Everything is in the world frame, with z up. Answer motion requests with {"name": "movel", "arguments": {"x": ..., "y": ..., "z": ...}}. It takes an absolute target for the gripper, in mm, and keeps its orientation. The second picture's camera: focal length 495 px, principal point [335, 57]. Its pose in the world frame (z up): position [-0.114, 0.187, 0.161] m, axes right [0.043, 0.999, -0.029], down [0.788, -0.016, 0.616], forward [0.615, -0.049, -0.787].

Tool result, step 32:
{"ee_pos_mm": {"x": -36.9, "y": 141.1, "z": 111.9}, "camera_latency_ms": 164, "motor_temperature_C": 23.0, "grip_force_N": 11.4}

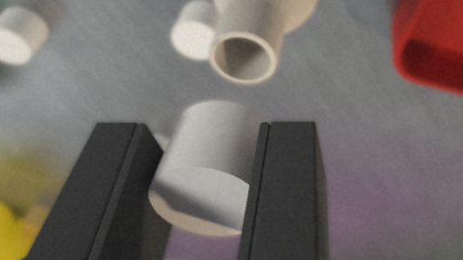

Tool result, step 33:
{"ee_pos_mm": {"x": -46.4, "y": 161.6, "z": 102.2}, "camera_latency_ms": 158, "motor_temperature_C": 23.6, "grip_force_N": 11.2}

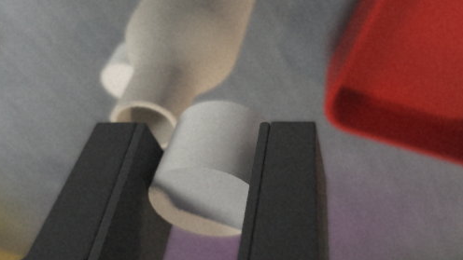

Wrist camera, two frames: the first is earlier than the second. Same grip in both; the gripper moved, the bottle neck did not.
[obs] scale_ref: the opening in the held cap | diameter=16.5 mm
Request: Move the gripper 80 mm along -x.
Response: {"name": "movel", "arguments": {"x": -126.4, "y": 161.6, "z": 102.2}}
